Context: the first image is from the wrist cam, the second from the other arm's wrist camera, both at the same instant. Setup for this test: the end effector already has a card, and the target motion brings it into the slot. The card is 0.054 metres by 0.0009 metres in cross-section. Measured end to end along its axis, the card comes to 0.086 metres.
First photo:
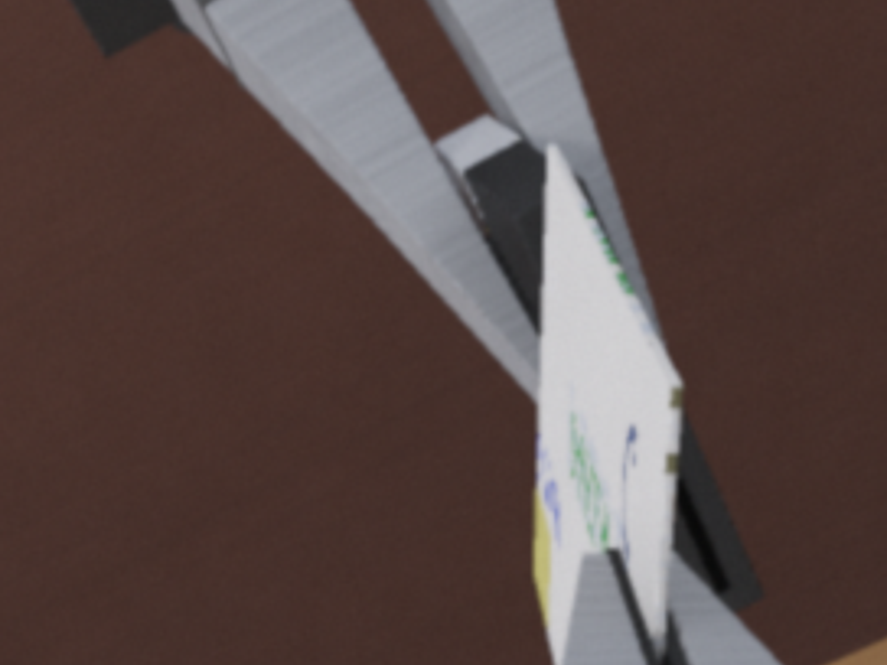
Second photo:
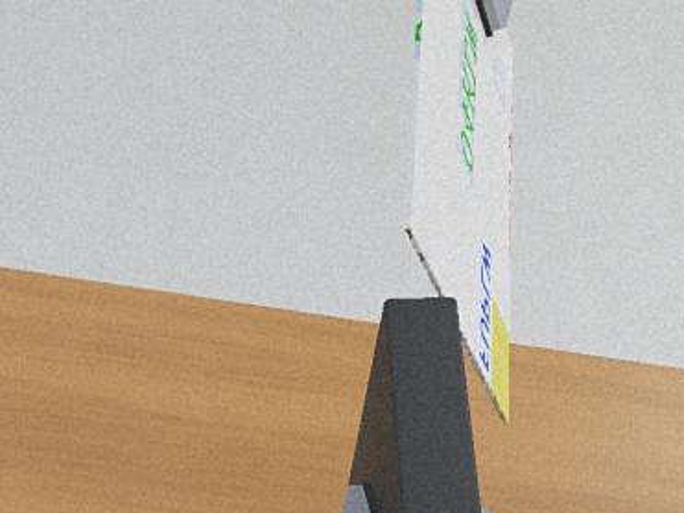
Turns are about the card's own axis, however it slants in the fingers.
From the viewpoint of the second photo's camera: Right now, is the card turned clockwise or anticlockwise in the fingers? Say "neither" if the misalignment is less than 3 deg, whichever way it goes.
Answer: neither
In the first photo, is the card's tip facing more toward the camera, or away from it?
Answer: away
